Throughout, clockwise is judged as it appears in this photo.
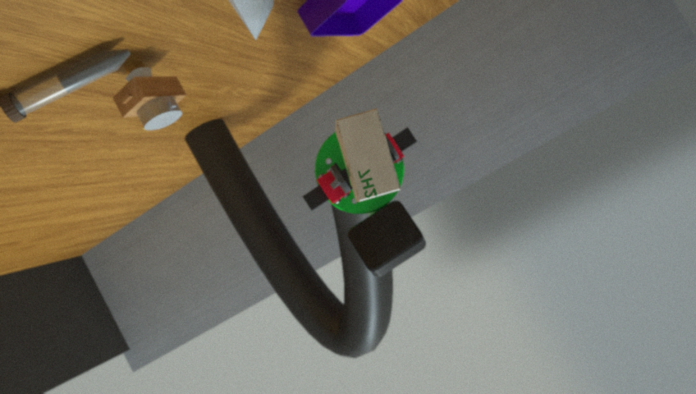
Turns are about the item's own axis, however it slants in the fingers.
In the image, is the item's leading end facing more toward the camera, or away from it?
Toward
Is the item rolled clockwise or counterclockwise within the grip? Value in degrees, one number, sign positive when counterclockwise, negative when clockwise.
-17
